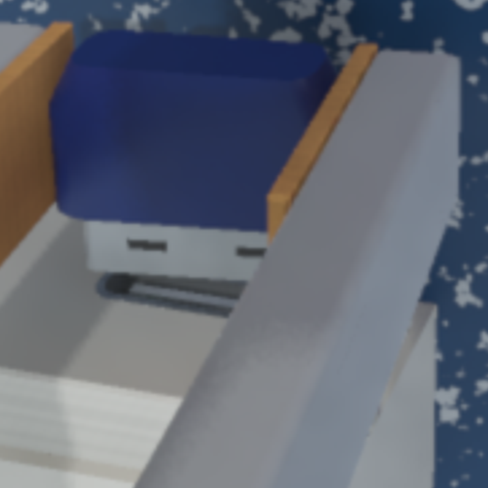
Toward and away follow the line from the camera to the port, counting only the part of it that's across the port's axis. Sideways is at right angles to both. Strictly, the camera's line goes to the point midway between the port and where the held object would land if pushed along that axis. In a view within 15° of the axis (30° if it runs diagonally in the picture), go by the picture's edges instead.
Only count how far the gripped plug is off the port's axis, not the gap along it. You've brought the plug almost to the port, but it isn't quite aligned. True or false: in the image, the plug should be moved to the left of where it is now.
False
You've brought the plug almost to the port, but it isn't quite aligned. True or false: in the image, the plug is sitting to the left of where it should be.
True
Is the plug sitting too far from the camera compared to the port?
No
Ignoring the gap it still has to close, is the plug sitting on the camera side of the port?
Yes
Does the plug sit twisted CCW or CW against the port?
It sits twisted 7° CCW.
